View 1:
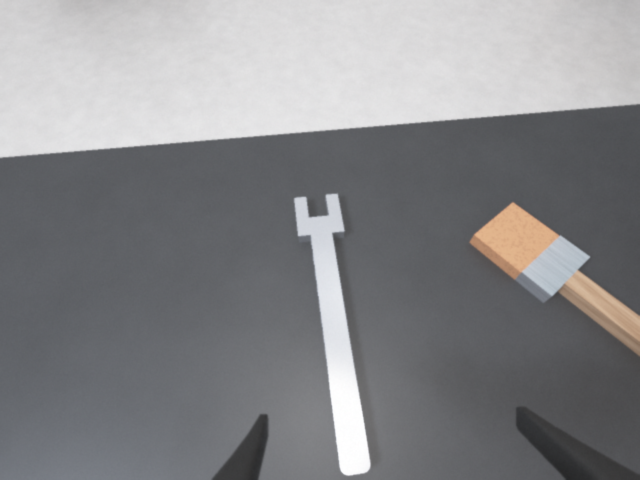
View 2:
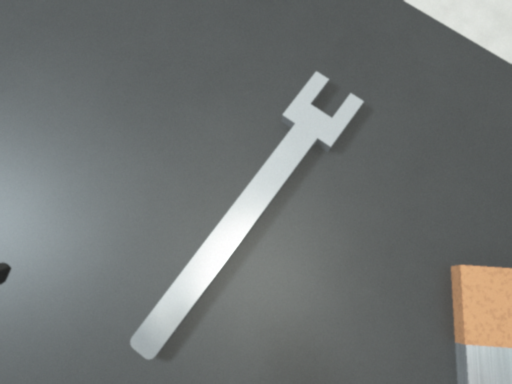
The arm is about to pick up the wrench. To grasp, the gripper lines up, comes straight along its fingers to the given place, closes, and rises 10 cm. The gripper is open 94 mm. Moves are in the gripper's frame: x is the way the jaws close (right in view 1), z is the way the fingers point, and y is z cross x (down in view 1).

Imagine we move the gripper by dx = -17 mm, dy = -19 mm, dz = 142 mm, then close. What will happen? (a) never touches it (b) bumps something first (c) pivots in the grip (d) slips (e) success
e

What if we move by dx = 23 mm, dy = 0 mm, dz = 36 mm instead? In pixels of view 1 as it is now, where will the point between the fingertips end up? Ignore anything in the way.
[425, 379]

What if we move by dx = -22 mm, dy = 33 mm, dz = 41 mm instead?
[331, 443]

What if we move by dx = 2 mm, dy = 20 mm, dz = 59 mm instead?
[375, 398]

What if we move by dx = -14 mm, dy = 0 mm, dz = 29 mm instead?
[349, 387]

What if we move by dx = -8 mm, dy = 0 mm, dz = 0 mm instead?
[371, 421]

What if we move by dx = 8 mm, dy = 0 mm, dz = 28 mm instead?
[397, 387]

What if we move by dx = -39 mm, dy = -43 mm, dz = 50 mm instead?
[293, 287]

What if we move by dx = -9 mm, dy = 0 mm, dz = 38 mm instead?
[357, 379]
